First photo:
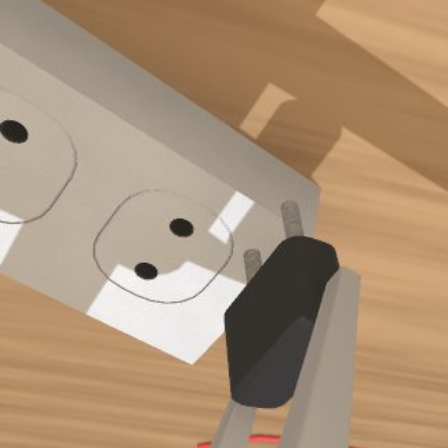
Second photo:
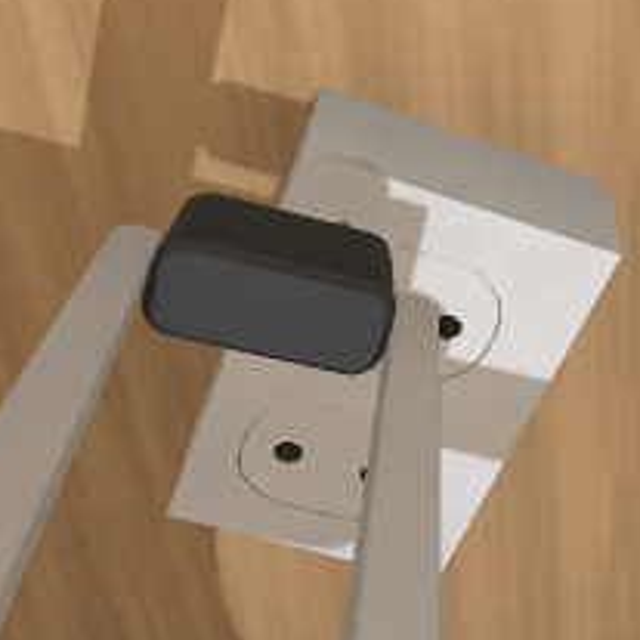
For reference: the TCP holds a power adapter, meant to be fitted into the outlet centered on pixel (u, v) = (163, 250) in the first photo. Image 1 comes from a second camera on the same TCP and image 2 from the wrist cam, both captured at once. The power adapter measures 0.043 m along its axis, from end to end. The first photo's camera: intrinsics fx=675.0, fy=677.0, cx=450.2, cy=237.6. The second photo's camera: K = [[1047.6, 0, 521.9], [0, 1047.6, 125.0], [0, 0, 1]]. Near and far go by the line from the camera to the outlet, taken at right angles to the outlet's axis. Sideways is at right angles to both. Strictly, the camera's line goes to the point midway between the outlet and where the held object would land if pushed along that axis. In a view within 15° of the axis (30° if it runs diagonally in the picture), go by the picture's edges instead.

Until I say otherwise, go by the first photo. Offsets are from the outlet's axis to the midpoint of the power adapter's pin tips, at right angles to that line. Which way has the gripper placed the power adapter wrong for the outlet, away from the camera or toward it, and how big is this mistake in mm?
Toward the camera, 20.9 mm.

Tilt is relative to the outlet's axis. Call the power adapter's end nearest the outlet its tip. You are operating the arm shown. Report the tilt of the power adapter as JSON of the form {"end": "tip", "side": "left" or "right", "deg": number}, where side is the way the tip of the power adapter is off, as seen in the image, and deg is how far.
{"end": "tip", "side": "left", "deg": 16}

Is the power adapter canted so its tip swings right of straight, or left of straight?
Left

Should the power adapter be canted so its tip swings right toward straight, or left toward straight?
Right

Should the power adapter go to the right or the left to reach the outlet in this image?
The left

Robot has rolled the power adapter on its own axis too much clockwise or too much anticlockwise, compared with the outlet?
anticlockwise

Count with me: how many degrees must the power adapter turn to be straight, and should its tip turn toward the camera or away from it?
5 degrees, away from the camera.
